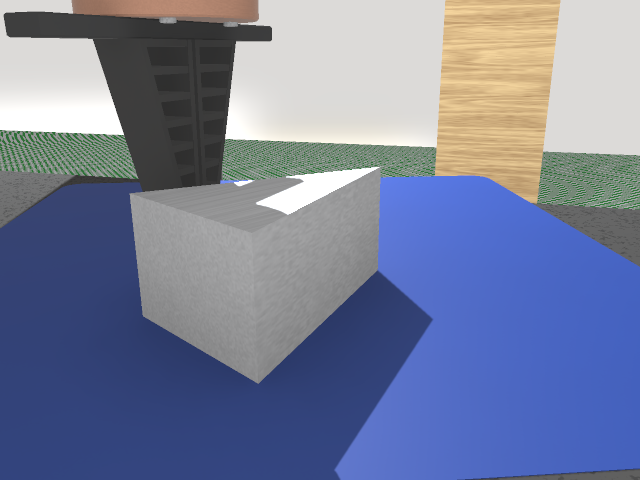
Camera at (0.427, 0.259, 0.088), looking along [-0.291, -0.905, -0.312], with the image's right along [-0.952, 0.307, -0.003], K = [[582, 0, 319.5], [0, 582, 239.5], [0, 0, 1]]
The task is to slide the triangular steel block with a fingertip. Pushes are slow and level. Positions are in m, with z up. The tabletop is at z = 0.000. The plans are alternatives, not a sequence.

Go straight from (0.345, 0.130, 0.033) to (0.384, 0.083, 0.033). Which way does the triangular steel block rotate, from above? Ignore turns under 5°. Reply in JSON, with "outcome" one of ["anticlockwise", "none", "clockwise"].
{"outcome": "none"}

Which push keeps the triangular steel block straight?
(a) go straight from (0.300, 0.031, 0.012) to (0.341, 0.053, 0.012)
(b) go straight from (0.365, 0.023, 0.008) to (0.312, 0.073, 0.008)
(a)
